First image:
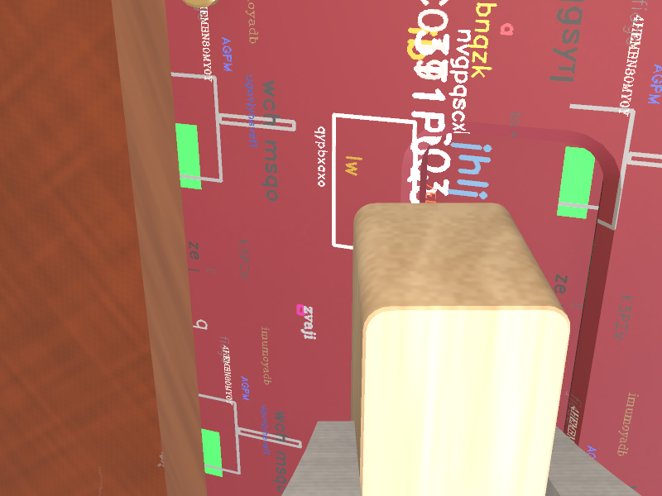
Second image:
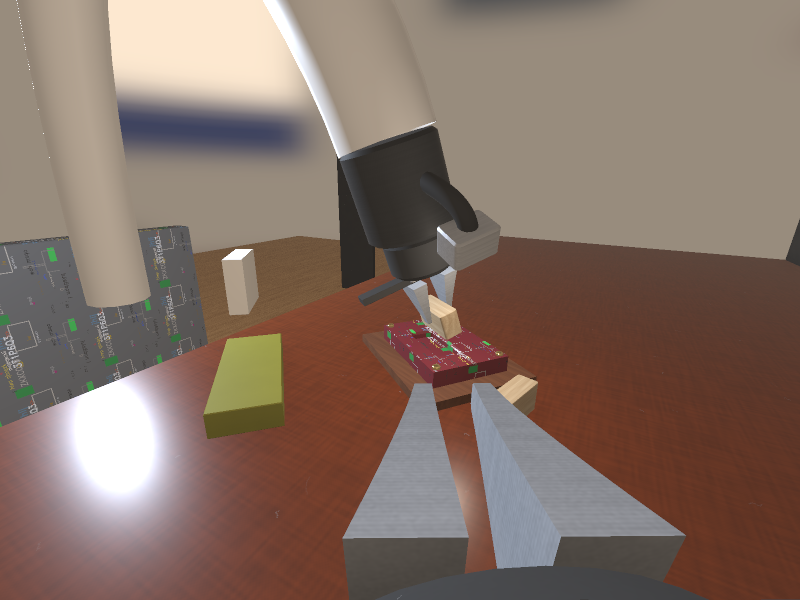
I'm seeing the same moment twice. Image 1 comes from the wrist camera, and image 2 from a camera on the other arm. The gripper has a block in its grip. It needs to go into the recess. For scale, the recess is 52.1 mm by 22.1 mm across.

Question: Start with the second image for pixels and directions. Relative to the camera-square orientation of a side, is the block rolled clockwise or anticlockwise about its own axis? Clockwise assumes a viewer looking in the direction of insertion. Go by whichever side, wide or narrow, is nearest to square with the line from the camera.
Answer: Anticlockwise

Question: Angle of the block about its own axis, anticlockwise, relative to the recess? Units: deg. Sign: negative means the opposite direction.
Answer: 0

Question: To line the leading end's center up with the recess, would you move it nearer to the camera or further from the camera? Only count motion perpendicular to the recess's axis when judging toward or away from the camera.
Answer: Nearer

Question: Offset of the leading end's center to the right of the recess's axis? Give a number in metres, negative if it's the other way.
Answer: 0.0051

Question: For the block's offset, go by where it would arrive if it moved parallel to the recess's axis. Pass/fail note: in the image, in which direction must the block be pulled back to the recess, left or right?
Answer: Left

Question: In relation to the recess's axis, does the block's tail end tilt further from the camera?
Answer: No

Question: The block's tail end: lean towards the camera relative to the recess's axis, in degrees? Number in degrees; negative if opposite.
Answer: 10

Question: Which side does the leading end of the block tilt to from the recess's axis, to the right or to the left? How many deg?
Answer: Right, 16 deg

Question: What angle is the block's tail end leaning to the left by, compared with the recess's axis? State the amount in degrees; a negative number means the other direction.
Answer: 16
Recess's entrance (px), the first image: (491, 332)
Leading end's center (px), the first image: (421, 386)
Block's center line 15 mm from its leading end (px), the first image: (438, 472)
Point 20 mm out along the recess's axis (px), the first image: (465, 421)
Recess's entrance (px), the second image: (434, 342)
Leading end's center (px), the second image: (441, 326)
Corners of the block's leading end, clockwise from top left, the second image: (421, 321), (436, 314), (462, 331), (446, 340)
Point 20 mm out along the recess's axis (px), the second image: (435, 322)
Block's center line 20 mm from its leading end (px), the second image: (435, 307)
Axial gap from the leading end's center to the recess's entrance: 0.0147 m
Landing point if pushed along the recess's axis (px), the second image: (440, 341)
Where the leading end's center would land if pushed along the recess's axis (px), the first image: (446, 326)
